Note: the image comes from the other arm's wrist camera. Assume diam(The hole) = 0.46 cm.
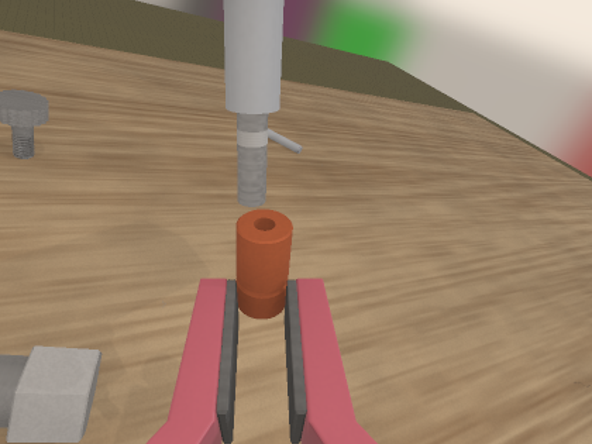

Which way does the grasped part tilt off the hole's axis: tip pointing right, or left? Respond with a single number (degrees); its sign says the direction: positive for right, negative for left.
1

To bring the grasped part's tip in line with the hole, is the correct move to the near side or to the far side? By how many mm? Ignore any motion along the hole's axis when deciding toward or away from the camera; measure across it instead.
Far side, 18.8 mm

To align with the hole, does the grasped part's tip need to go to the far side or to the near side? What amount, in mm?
Far side, 18.8 mm

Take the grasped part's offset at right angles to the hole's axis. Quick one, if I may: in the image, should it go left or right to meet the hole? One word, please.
right

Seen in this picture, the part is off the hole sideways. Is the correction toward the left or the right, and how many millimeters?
Toward the right, 2.3 mm

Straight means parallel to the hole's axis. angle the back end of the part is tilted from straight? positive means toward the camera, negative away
-7°

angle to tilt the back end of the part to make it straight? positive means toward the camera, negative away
+7°
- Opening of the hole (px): [264, 224]
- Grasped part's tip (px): [251, 201]
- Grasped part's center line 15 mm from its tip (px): [252, 92]
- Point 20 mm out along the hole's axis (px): [268, 134]
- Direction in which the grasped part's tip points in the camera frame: [-0.02, 0.91, 0.42]
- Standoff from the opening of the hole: 17.8 mm
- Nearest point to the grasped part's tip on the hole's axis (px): [267, 145]
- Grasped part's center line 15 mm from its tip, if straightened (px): [253, 96]
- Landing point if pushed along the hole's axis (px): [249, 290]
